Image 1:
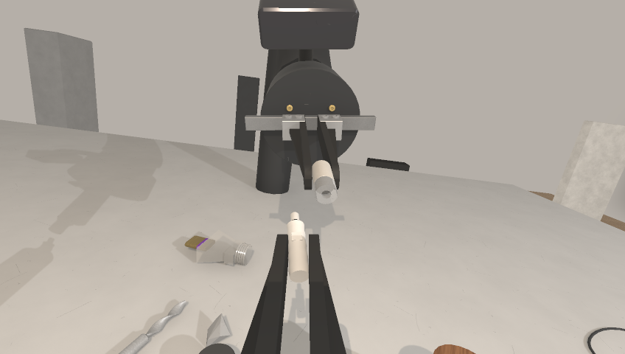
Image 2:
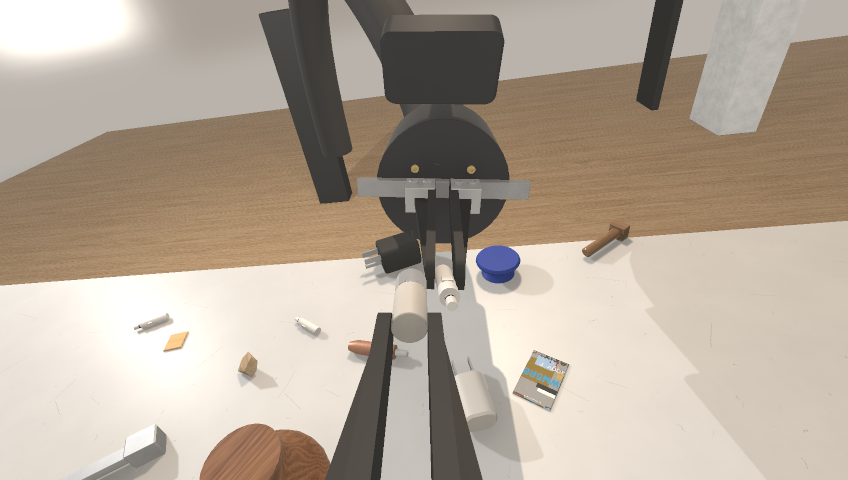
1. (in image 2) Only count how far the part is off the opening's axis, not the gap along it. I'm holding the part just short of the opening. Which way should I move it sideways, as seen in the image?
Left.
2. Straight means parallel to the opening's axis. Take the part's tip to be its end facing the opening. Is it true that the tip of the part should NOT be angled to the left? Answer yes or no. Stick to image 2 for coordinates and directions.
no
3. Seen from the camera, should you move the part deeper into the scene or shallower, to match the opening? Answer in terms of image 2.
Shallower
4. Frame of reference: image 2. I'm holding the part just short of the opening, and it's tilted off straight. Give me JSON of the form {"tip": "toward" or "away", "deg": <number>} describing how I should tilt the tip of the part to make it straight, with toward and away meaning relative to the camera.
{"tip": "away", "deg": 7}
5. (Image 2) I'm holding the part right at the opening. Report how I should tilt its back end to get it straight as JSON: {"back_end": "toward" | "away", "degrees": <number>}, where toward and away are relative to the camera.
{"back_end": "toward", "degrees": 7}
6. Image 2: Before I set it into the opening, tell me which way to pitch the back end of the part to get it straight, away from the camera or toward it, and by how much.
Toward the camera by 7°
